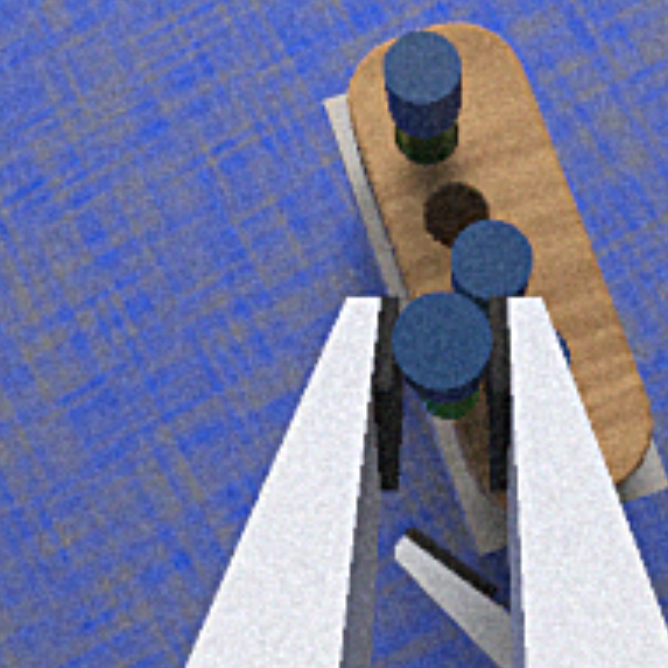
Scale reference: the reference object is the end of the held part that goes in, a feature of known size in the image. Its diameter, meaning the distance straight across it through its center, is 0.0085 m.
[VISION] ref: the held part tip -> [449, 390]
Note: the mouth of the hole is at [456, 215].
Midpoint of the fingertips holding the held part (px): [445, 347]
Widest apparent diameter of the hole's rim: 65 px
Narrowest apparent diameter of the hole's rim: 63 px
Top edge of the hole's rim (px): [456, 184]
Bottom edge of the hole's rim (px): [456, 247]
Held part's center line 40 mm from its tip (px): [443, 350]
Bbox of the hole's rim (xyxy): [423, 184, 489, 246]
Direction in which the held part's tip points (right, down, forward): [0.00, 0.14, 0.99]
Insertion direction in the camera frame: [-0.01, 0.15, 0.99]
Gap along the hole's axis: 2.9 mm
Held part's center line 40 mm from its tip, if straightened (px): [446, 346]
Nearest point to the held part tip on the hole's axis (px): [456, 210]
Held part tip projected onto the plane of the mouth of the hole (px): [449, 393]
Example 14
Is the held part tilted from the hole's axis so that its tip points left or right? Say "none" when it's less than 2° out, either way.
none
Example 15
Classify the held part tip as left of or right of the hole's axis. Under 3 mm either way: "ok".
ok
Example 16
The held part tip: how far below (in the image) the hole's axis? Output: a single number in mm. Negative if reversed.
26.3
